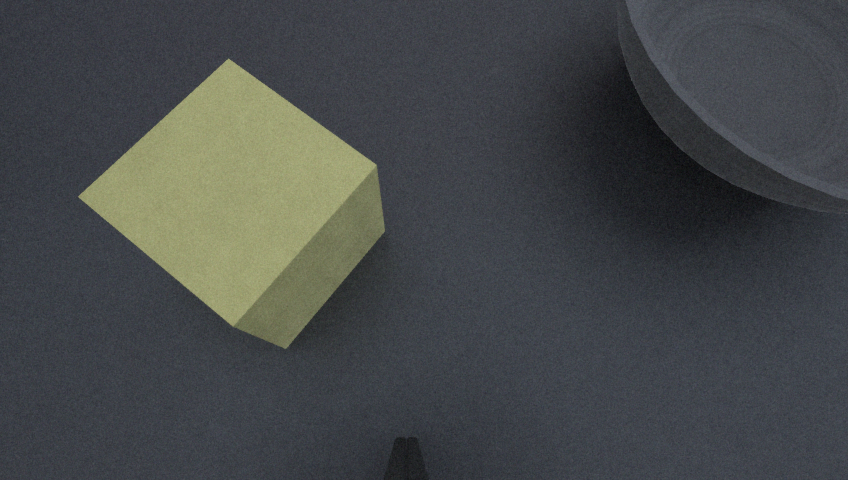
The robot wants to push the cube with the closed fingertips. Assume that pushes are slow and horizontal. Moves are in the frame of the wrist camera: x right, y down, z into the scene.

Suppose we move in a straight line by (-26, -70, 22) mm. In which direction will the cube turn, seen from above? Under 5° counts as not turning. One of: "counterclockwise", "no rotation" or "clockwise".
counterclockwise
